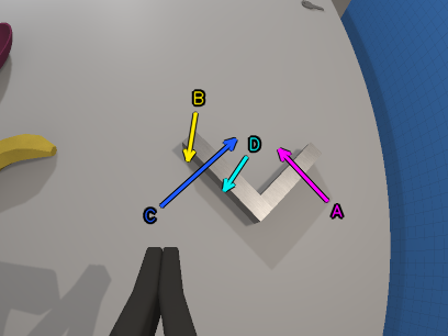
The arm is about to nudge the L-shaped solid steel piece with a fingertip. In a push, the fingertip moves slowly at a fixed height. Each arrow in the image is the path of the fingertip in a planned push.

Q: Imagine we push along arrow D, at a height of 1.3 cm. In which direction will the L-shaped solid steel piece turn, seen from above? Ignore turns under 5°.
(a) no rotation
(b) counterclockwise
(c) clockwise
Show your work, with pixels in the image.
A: The push goes from [246, 157] to [224, 189].
In the image, it goes mostly down.
The center of mass is at [255, 176].
The push's line passes left of the center of mass.
Pushing down, left of the center of mass, turns it counterclockwise.
Answer: b
